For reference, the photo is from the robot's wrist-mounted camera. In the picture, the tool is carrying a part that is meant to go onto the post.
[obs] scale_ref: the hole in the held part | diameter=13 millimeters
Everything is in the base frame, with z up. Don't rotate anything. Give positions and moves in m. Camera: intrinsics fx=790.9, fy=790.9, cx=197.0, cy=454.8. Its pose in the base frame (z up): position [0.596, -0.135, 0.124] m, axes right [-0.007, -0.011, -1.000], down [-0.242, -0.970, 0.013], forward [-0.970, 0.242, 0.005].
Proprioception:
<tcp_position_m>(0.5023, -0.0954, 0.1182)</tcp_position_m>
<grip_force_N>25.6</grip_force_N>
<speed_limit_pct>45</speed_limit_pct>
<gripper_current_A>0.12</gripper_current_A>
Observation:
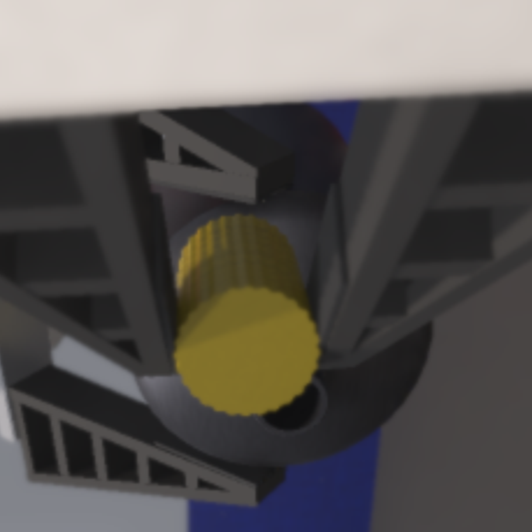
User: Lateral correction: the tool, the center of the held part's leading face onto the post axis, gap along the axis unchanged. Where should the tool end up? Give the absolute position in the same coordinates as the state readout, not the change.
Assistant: (0.4857, -0.1096, 0.1096)
